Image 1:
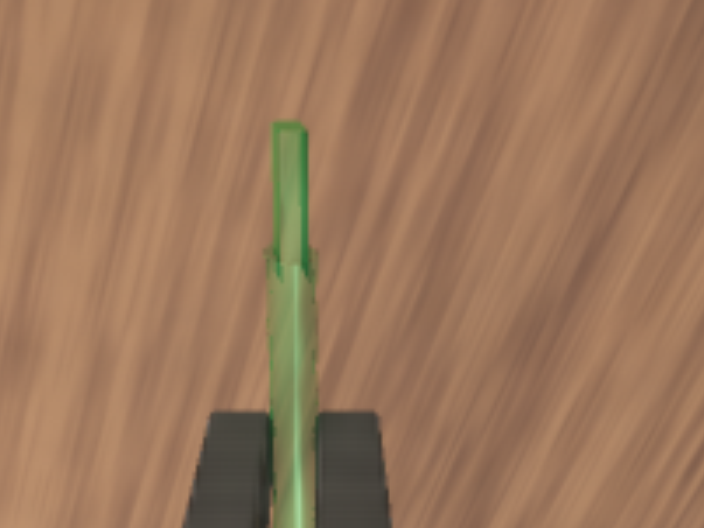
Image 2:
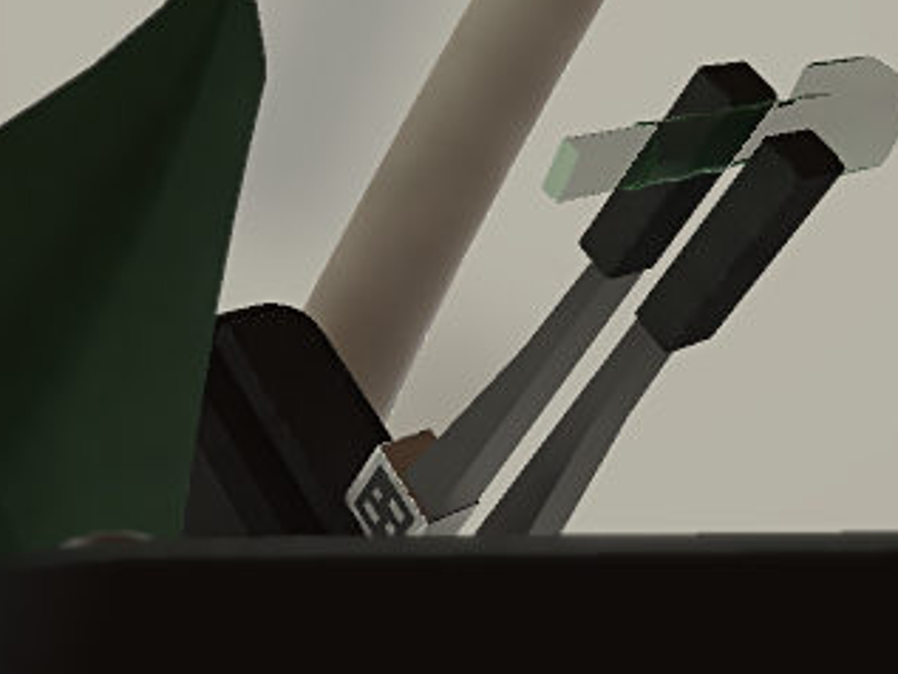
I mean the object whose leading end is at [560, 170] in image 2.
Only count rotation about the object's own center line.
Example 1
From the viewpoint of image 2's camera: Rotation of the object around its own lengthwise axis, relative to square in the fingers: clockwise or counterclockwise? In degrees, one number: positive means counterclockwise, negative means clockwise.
9.8

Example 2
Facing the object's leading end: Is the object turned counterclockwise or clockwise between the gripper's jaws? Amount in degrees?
Counterclockwise, 9.8°
